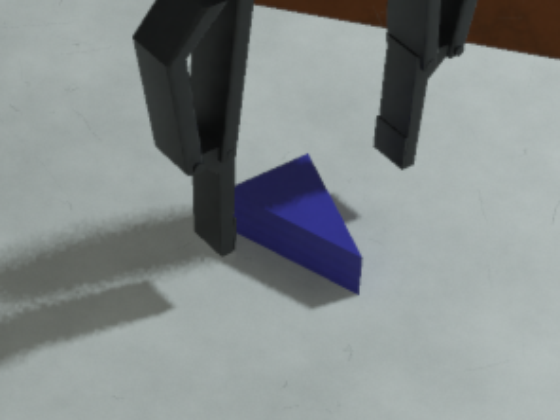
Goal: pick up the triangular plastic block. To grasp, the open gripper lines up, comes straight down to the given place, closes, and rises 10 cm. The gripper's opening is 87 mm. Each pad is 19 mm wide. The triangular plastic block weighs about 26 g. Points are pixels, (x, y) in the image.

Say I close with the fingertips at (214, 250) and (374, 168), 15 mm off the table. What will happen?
It's held firmly, and lifts cleanly.
